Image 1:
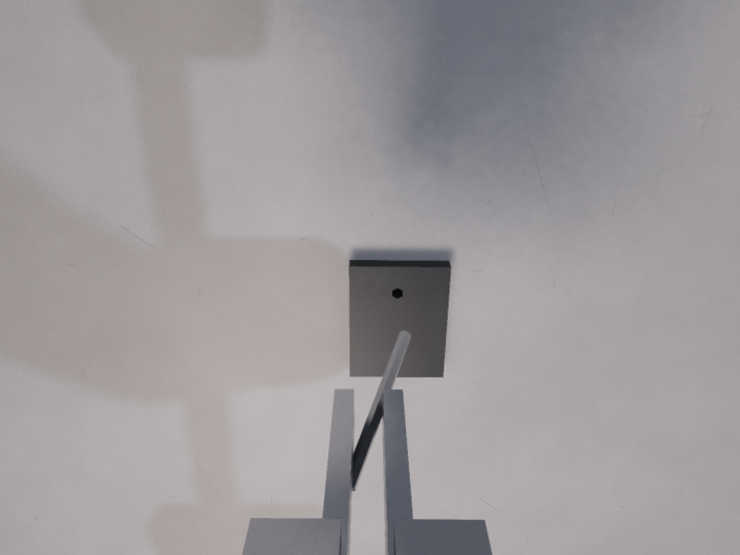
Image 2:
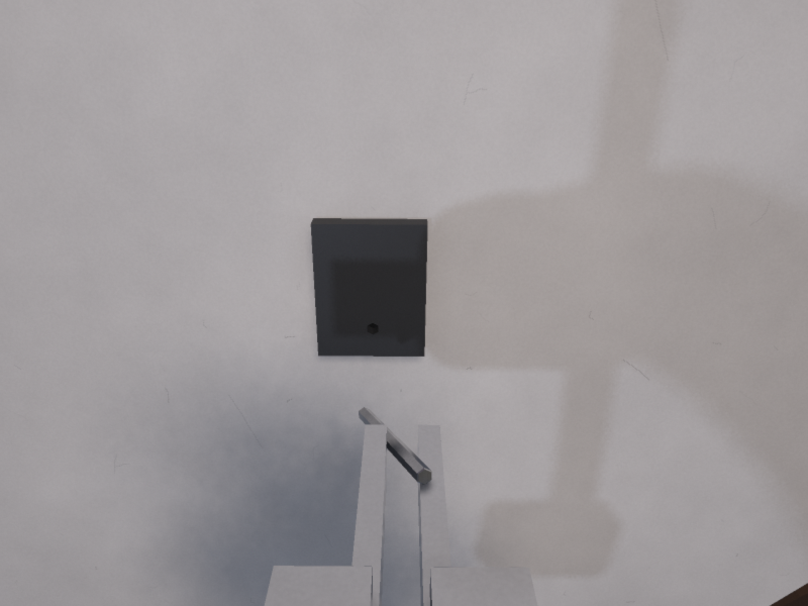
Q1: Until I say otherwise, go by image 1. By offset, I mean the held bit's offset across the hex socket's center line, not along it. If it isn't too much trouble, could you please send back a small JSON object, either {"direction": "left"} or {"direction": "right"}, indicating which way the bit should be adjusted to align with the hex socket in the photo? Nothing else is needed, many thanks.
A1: {"direction": "left"}
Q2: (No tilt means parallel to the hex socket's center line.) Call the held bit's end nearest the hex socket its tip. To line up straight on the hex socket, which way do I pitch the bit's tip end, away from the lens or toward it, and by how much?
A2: Away from the lens, 17°
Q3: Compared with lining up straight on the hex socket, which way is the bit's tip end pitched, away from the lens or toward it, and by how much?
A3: Toward the lens, 17°
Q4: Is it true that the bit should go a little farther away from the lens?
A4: Yes
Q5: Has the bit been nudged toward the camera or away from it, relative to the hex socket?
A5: Toward it
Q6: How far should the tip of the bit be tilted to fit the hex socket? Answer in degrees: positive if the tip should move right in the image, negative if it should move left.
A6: -20°
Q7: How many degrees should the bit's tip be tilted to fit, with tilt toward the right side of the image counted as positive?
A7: -20°
